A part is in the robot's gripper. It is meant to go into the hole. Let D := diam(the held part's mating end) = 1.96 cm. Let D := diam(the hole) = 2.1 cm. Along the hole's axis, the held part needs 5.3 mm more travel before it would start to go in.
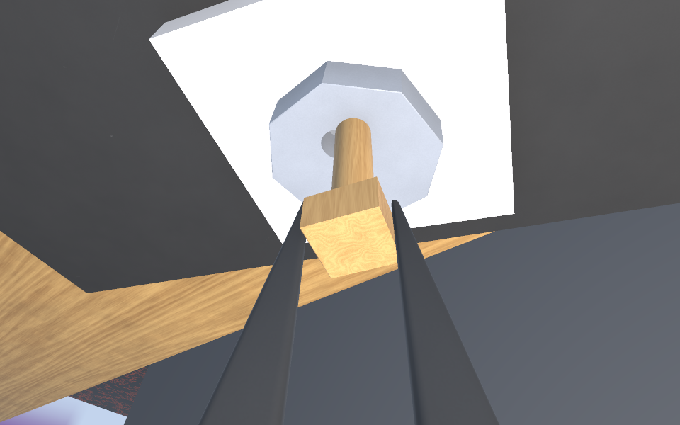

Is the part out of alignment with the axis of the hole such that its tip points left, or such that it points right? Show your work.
Tip at [353, 134]
50 mm back along its center line: [352, 190]
If it were straight, that would be at [344, 197]
The difference has a component of 6.9 px right
At about 2.18 px/mm, that's 6.9 / 2.18 = 3.2 mm
Its rear end leans asin(3.2 / 50) = 4° that way, so its tip points left
Final answer: left
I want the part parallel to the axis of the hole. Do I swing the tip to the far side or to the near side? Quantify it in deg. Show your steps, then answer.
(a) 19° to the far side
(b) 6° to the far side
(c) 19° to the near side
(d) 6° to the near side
If it were straight, the part would be seen about 36° from end-on
It's seen about 30° from end-on
Its rear end leans 36 - 30 = 6° to the near side, so its tip points to the far side
Final answer: d
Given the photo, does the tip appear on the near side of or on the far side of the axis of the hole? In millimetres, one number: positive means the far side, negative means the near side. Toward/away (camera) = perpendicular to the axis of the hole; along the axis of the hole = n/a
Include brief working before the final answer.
Tip at [353, 134], hole at [339, 144]
Gap along the axis ≈ 5.3 mm
Pushed straight in, it lands at [353, 128]
Its miss has a component of 18.0 px to the near side
Scale that way ≈ 1.45 px/mm
Offset = 18.0 / 1.45 = 12.4 mm
Final answer: -12.4
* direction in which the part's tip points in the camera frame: [0.02, -0.66, 0.75]
